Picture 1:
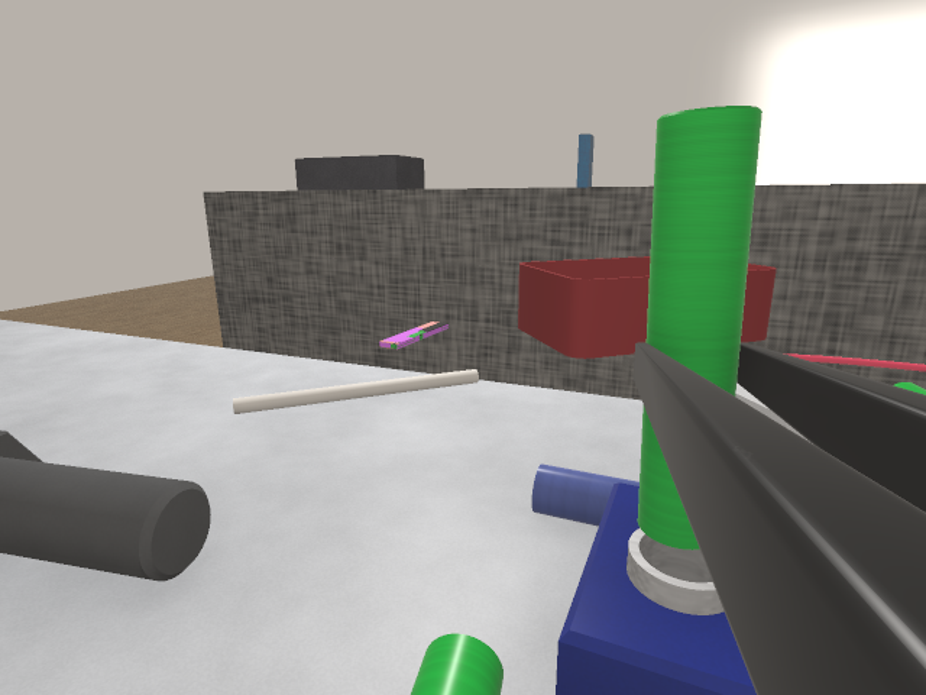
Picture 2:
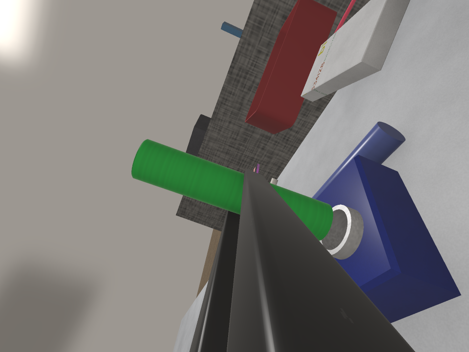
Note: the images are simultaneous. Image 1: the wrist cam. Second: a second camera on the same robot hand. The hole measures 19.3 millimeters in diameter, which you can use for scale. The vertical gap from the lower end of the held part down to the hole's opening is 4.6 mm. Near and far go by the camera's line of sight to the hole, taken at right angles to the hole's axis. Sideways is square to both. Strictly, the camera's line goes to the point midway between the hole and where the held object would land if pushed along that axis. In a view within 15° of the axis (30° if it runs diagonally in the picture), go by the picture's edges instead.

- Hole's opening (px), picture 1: [683, 553]
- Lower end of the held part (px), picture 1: [678, 525]
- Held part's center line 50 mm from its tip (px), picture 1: [694, 310]
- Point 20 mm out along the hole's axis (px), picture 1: [693, 473]
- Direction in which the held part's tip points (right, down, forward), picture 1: [0.04, 0.97, 0.26]
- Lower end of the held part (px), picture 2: [321, 222]
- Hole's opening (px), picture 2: [333, 229]
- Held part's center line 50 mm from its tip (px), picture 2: [221, 186]
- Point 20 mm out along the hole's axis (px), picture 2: [294, 214]
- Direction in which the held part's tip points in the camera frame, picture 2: [0.94, 0.33, 0.11]
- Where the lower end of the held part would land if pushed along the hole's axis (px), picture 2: [330, 225]
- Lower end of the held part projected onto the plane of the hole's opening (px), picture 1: [676, 543]

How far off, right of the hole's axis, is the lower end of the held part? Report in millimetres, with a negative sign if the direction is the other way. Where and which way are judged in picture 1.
-1.7

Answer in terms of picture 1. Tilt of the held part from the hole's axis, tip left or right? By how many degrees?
Right, 2°

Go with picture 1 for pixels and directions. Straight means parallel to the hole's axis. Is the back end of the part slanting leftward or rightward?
It slants leftward.

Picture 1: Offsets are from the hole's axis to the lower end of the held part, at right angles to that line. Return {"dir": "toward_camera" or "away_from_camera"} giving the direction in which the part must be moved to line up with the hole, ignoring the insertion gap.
{"dir": "toward_camera"}
